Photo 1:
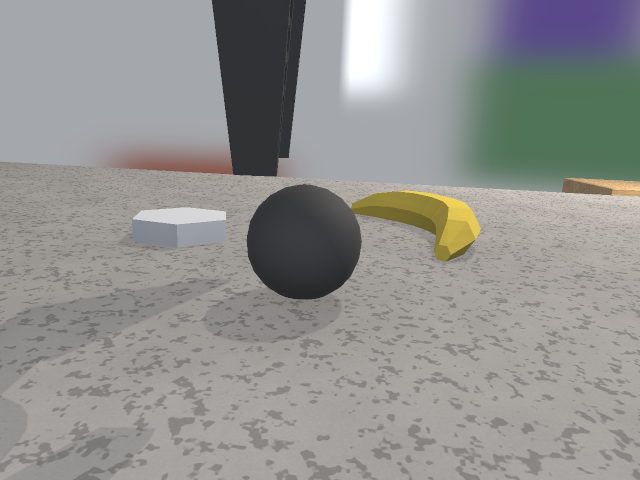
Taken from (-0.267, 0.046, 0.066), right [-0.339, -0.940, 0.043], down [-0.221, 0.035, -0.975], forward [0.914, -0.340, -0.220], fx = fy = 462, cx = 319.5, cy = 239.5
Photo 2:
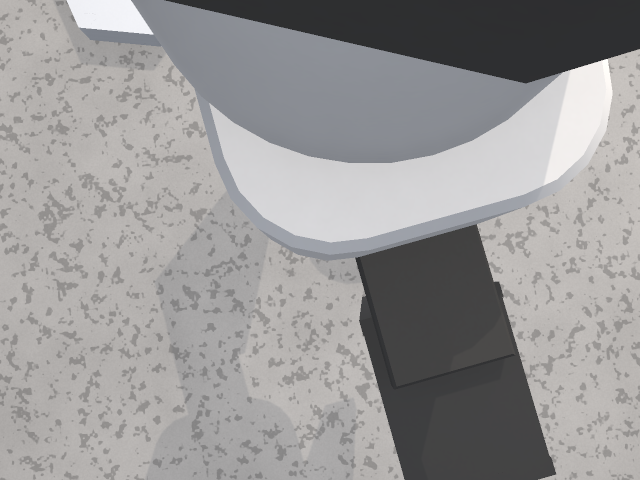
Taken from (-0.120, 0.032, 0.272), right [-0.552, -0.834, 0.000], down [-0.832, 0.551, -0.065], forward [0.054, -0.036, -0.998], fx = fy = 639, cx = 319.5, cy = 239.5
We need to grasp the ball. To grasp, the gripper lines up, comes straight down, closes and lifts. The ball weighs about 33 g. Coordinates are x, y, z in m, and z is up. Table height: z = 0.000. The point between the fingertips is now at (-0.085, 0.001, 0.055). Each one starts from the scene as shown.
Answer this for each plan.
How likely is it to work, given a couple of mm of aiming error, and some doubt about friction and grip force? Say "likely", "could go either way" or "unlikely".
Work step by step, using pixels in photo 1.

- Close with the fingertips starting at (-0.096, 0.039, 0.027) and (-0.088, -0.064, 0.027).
Open fingertips: (173, 239) and (408, 227)
Their height above the table: 0.027 m
Way in: clear.
The fingers overlap it by 0.020 m from their tips.
Width at the pads: 0.045 m
Once gripped, the pads press on it about 10° from head-on.
Weight: about 33 g
Center of mass: (304, 242), 0.001 m horizontally from the middle of where it's gripped
The pads can hold that.
Answer: likely

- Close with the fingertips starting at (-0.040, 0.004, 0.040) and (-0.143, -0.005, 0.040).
Open fingertips: (242, 187) and (334, 228)
Their height above the table: 0.040 m
Way in: clear.
The fingers overlap it by 0.006 m from their tips.
They meet a corner or a slope.
That's too steep for friction to hold.
Answer: unlikely
